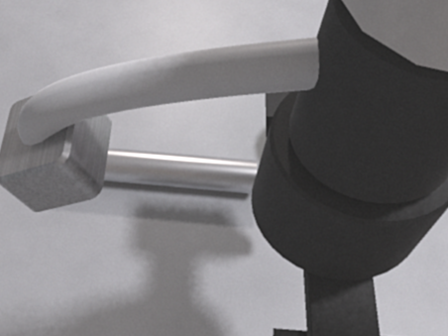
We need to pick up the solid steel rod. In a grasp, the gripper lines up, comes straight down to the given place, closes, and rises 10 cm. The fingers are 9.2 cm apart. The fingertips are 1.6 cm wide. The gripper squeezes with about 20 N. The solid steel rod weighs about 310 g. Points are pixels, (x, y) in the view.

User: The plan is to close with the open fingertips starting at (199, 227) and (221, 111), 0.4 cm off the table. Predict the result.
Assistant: It's held firmly, and lifts cleanly.
